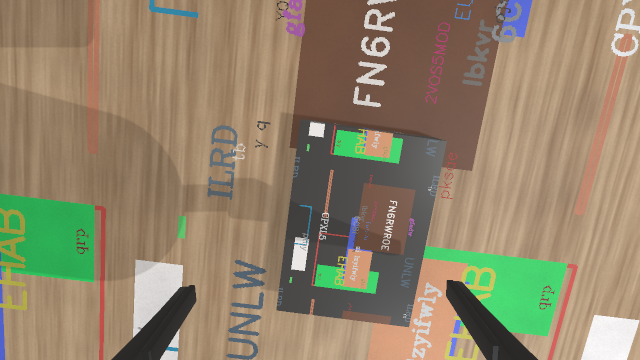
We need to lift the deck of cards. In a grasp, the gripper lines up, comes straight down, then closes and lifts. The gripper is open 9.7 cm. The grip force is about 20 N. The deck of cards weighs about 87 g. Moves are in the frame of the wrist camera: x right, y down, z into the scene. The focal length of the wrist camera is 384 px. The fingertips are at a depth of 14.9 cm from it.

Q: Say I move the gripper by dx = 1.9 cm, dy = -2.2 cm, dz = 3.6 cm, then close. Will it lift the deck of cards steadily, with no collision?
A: Yes.

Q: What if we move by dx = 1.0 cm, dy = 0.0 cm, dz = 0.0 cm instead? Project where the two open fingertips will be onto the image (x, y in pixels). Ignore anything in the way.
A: (221, 292) and (471, 287)

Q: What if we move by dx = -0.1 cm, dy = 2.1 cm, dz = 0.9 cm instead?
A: (199, 338) and (435, 333)

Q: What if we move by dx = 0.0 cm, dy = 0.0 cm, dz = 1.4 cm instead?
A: (207, 283) and (435, 278)

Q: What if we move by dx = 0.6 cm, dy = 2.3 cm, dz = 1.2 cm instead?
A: (219, 340) and (450, 335)

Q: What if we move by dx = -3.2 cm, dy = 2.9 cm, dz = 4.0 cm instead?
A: (156, 327) and (353, 323)

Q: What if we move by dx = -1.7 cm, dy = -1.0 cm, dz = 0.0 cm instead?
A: (151, 267) and (401, 262)
